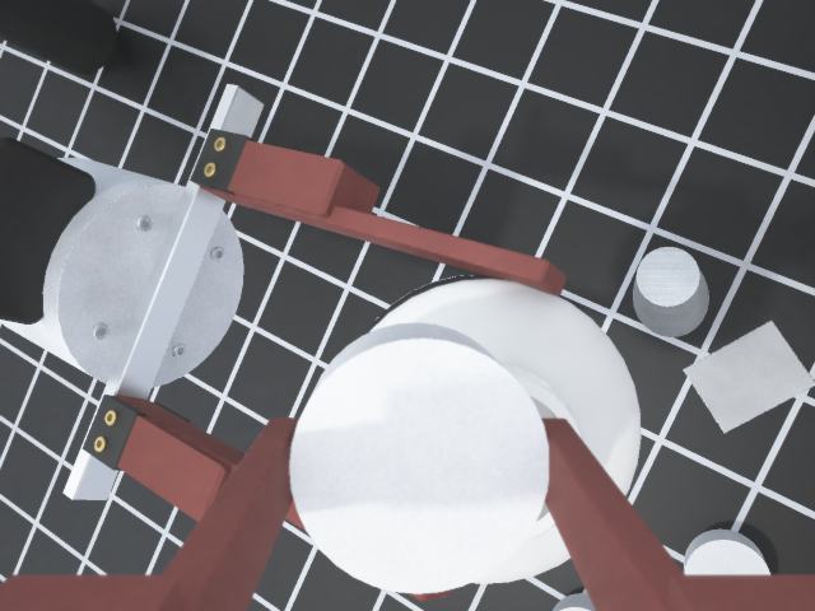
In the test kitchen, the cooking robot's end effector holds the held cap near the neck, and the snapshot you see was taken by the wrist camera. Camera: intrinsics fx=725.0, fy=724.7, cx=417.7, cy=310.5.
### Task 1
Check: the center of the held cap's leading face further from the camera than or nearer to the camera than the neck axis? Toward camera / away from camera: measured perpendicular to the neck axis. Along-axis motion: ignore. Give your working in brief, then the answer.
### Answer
Leading end at [414, 428], neck at [497, 461]
Gap along the axis ≈ 3.7 mm
Pushed straight on, it lands at [414, 424]
Its miss has a component of 55.1 px nearer to the camera
Scale that way ≈ 4.77 px/mm
Offset = 55.1 / 4.77 = 11.6 mm
So: nearer
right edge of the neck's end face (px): [582, 442]
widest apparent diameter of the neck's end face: 173 px
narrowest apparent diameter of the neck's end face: 168 px
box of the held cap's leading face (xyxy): [307, 323, 519, 531]
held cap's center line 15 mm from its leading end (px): [417, 449]
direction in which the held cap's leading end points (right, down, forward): [-0.04, -0.09, 1.00]
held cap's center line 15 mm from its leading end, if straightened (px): [414, 449]
